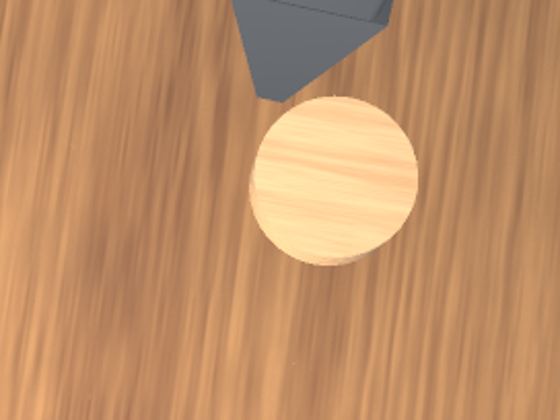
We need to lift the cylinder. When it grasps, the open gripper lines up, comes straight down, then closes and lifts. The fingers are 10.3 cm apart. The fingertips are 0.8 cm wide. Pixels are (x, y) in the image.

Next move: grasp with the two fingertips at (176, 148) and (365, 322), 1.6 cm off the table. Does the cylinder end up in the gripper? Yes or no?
No
